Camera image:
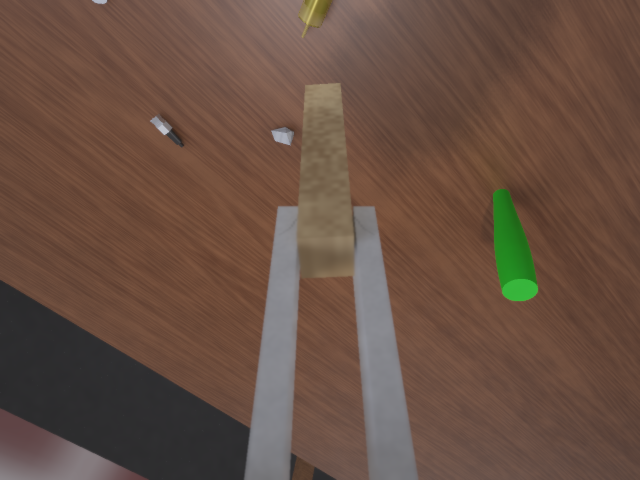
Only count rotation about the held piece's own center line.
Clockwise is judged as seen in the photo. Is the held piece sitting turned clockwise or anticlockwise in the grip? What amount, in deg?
4° anticlockwise
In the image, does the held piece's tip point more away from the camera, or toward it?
Away
